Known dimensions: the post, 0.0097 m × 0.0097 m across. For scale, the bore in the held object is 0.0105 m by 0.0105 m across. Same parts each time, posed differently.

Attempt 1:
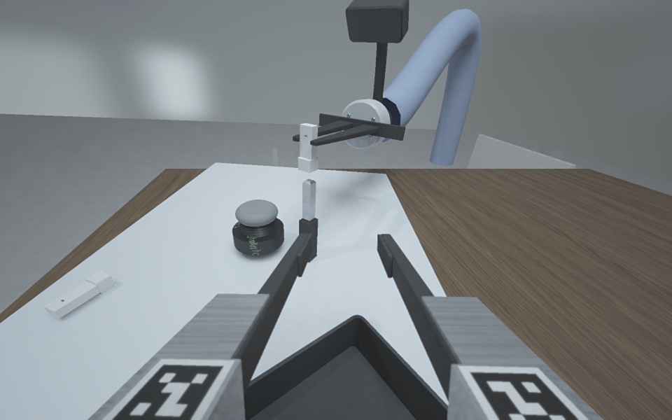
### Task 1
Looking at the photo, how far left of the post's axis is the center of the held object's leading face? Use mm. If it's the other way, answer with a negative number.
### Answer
1.5
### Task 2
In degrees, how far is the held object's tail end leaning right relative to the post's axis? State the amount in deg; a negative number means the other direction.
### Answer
0
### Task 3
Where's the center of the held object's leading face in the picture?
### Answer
(308, 169)

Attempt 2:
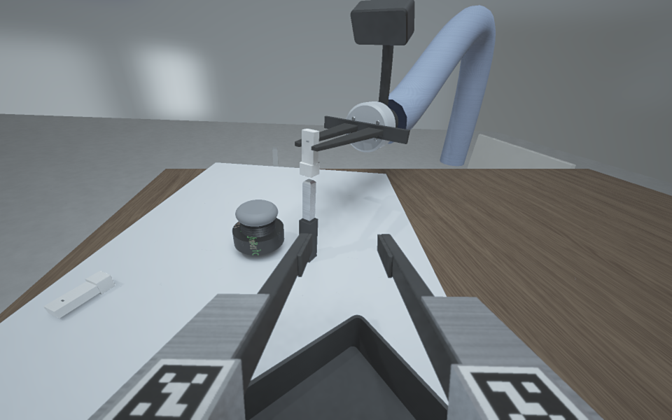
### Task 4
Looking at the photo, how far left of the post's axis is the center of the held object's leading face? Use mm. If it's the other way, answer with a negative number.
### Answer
0.0
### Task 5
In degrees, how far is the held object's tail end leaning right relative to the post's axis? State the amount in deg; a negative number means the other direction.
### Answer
0
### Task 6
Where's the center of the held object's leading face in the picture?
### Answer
(309, 174)

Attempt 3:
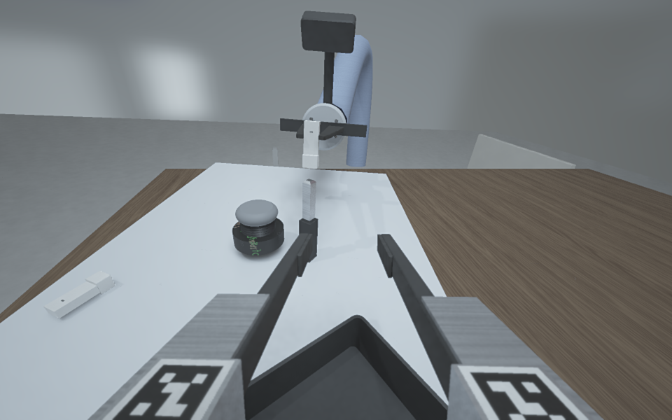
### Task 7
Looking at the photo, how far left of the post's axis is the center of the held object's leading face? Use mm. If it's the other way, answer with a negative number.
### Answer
-0.9
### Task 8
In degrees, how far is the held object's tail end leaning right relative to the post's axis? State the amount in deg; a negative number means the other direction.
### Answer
1
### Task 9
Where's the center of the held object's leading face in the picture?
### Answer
(310, 166)
